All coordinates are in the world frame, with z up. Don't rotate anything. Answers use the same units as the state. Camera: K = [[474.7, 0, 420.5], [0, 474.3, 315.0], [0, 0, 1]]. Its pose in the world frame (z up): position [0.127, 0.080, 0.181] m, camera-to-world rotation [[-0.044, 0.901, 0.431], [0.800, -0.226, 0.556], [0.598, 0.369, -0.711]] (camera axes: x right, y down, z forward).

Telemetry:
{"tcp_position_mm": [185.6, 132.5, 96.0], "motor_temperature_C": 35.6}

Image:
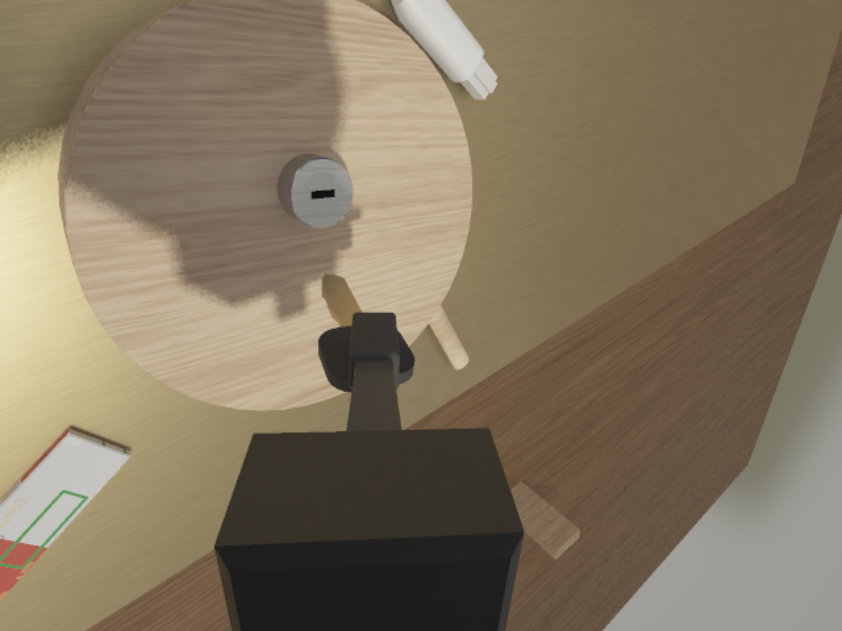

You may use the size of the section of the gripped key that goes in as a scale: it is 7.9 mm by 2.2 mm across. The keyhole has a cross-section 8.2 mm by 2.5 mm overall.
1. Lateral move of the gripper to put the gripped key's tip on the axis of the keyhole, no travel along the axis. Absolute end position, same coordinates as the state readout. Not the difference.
[165.3, 141.2, 96.0]
